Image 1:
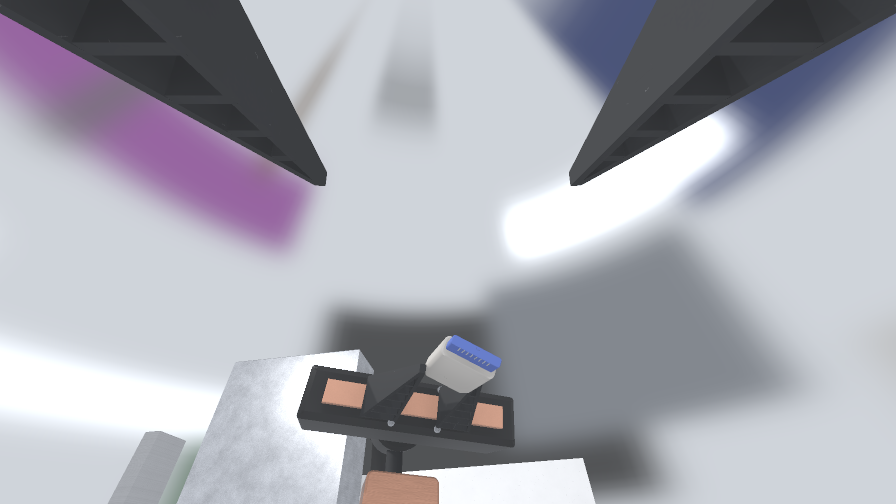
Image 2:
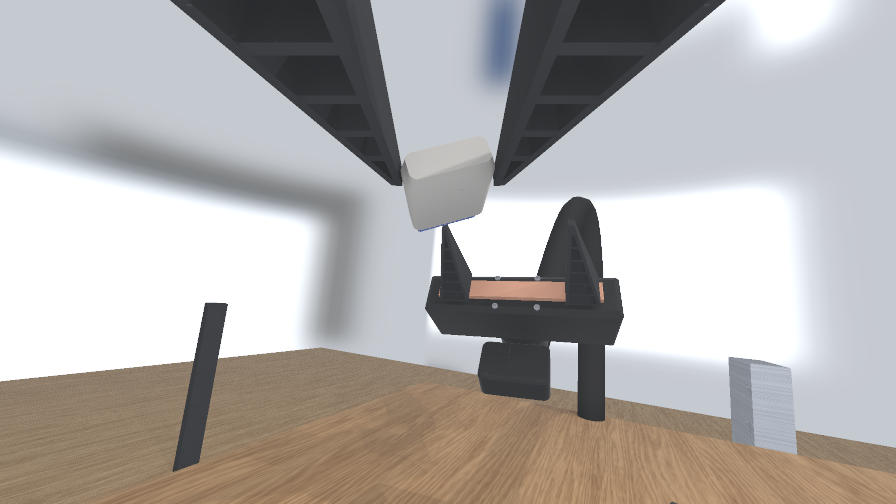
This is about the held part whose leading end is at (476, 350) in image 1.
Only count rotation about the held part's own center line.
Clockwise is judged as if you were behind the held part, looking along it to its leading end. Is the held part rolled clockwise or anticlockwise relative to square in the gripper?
anticlockwise
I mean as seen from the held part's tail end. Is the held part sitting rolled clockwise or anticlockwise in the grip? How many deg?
anticlockwise, 17 degrees
